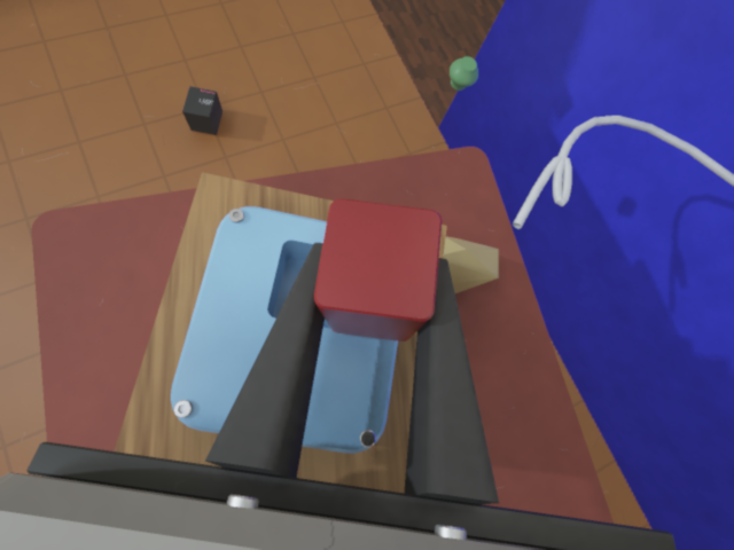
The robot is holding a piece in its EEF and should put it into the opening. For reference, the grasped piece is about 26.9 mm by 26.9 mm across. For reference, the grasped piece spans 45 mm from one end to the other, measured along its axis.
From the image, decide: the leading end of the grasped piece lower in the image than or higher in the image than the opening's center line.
Lower
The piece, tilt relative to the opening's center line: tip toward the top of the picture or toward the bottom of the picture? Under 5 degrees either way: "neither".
neither
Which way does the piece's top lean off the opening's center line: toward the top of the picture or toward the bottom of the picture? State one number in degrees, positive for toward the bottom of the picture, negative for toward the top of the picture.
-1
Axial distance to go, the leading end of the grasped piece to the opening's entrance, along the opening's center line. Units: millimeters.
Unclear when looking along the axis: roughly 0 to 11 mm. A look from the side would settle it.
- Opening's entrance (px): (315, 284)
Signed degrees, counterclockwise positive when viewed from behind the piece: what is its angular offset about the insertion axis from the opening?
+2
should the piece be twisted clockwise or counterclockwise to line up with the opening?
clockwise
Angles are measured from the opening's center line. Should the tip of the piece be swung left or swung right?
It should be swung left.
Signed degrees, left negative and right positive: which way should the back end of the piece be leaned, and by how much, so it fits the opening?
+8°
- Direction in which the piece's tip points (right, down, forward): [-0.01, 0.27, 0.96]
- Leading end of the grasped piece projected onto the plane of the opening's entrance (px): (373, 299)
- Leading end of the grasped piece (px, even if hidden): (374, 297)
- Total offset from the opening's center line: 20 mm
